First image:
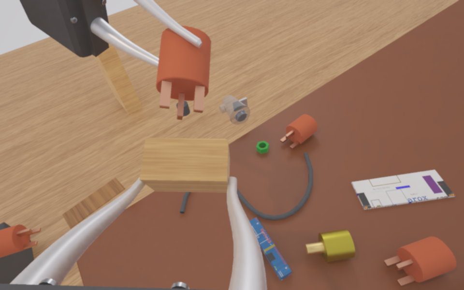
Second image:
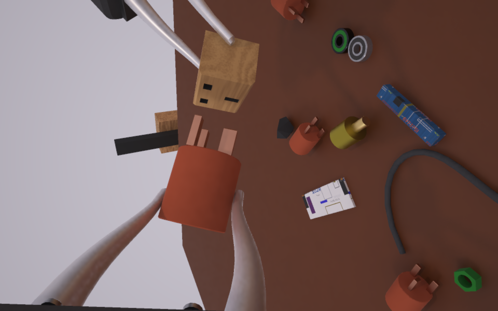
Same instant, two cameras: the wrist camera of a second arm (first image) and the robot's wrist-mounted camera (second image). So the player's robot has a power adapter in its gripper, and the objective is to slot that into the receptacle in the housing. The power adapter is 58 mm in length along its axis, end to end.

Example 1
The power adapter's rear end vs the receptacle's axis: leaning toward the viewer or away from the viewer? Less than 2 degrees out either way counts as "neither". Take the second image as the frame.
neither
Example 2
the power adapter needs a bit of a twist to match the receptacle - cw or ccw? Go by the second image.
cw
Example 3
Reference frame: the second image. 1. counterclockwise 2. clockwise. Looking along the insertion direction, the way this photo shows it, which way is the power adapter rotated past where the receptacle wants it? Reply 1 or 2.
1
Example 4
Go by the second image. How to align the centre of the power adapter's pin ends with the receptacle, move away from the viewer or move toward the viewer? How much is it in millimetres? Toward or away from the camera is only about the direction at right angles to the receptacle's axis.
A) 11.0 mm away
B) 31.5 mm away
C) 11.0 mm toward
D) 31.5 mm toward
A
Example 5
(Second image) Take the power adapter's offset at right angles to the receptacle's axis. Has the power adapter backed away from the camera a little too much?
No
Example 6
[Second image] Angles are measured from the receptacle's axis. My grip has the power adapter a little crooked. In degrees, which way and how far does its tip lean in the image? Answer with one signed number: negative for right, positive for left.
-7°
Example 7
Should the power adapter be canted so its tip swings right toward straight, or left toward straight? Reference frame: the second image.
Left
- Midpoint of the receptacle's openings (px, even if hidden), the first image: [193, 146]
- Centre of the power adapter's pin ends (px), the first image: [180, 114]
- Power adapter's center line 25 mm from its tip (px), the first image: [183, 81]
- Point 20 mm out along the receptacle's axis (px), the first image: [196, 119]
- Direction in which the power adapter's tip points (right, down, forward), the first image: [-0.03, 0.97, -0.25]
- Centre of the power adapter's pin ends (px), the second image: [218, 127]
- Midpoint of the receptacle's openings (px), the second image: [220, 97]
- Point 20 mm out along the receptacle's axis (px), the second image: [216, 126]
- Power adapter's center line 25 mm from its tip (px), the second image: [207, 167]
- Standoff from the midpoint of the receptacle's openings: 23.8 mm
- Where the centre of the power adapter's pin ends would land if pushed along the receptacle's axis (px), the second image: [223, 90]
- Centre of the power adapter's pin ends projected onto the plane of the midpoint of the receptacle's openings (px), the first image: [177, 146]
